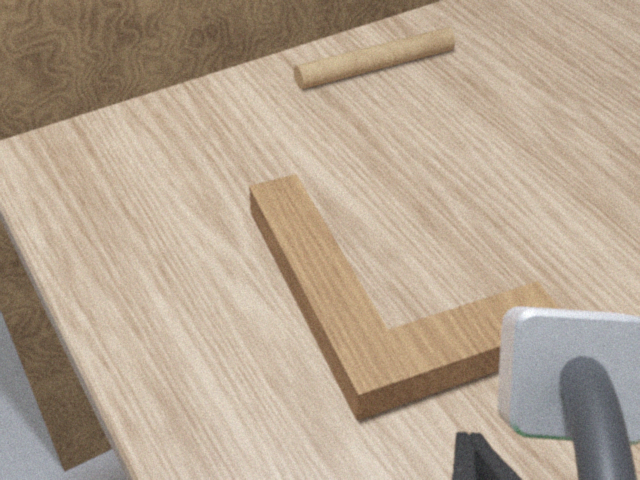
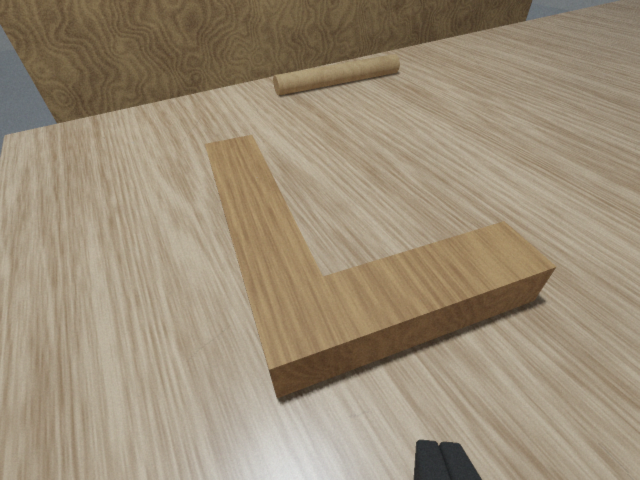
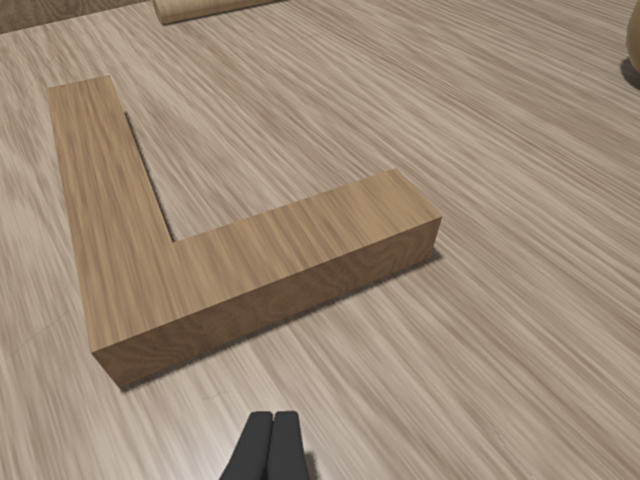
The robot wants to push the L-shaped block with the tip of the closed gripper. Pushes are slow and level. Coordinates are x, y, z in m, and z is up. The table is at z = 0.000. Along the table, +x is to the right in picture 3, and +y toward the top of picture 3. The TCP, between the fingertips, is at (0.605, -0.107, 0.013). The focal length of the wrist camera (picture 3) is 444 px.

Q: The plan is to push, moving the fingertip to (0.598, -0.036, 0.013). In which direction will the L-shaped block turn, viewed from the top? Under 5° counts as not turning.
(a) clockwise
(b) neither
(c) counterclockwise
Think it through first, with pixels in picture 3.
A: The push goes from (275, 450) to (268, 236).
In picture 3, it goes mostly up.
The center of mass is at (179, 213). Projected to the push's height, it's at (178, 208).
The push's line passes right of the center of mass.
Pushing up, right of the center of mass, turns it counterclockwise.
Answer: c

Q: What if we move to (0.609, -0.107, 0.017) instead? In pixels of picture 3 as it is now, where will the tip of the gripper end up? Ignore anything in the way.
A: (290, 445)

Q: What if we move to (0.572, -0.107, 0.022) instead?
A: (127, 438)

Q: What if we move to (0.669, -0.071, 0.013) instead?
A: (498, 324)
